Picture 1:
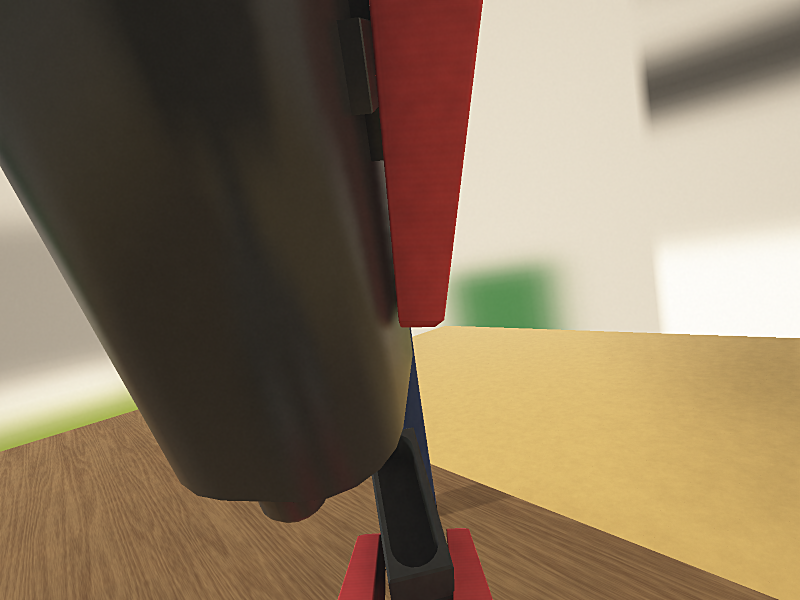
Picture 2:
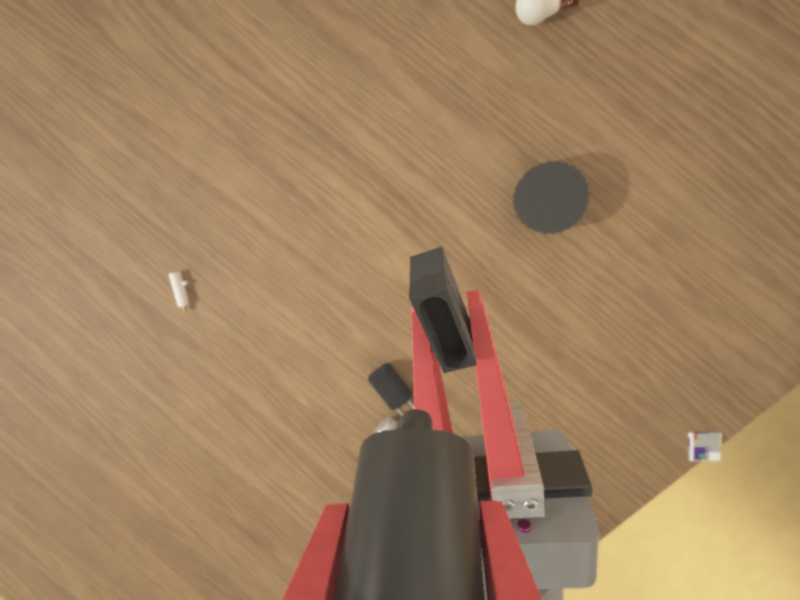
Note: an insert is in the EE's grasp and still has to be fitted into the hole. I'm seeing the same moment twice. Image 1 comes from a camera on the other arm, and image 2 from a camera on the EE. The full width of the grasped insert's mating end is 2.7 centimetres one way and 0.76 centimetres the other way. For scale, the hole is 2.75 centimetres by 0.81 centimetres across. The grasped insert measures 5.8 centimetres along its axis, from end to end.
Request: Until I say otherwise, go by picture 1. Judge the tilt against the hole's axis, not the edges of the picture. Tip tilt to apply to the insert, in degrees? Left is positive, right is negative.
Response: +2°
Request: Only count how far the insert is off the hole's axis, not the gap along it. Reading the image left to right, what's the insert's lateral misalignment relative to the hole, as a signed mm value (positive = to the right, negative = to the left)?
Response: -11.1 mm
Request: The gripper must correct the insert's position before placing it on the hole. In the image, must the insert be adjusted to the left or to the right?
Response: To the right
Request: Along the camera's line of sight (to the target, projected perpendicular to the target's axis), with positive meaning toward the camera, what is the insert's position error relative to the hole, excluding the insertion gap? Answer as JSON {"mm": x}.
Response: {"mm": 8.1}
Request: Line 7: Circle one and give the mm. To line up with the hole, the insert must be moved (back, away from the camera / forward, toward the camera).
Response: Back, away from the camera, 8.1 mm
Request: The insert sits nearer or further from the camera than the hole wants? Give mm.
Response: Nearer, 8.1 mm.
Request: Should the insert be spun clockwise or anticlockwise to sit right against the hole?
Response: anticlockwise
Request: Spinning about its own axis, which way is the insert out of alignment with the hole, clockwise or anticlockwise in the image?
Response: It's out clockwise.
